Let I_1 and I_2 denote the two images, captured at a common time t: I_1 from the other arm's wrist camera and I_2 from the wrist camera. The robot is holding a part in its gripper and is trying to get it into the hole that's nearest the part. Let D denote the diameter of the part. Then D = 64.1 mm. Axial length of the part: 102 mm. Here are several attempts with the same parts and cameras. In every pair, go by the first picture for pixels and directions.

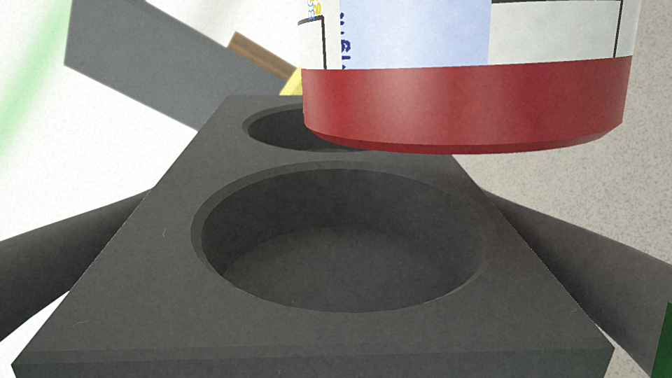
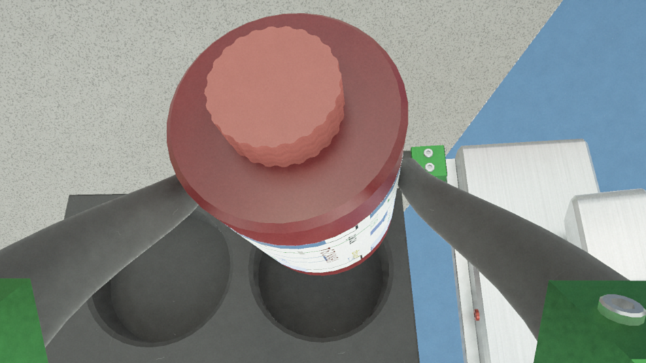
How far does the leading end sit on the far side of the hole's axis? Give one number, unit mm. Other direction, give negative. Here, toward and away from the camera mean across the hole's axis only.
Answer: 4.0
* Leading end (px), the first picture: [449, 123]
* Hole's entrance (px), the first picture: [343, 213]
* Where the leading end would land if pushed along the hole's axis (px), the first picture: [437, 213]
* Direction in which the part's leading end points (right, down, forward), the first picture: [0.05, 0.95, 0.30]

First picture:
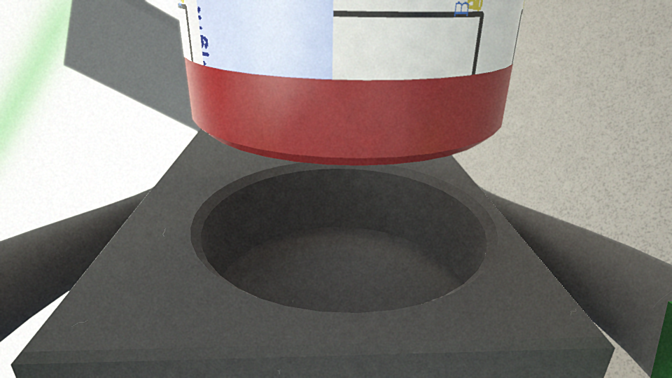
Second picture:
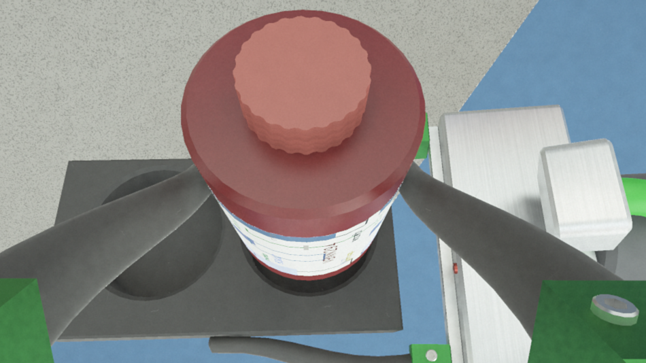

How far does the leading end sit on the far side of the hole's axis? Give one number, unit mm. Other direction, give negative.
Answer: 0.0
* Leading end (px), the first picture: [346, 114]
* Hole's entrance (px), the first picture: [343, 213]
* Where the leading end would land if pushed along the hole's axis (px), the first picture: [343, 213]
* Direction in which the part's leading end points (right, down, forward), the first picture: [-0.02, 0.91, 0.42]

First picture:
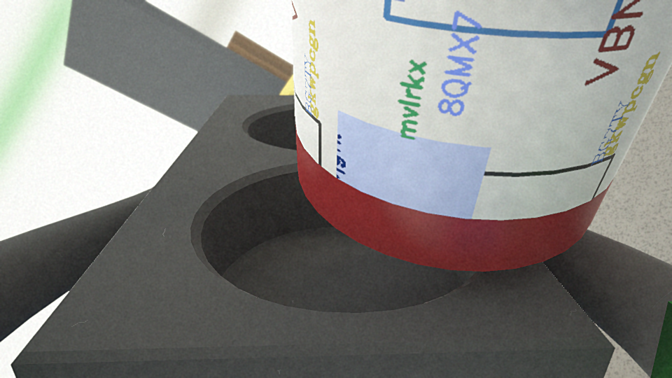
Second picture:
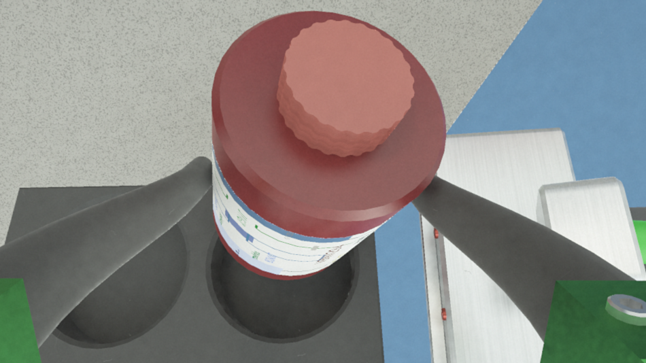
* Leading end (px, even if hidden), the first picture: [437, 172]
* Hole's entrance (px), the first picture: [343, 213]
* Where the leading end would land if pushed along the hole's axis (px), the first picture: [432, 215]
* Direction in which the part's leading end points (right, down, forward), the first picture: [-0.02, 0.80, 0.60]
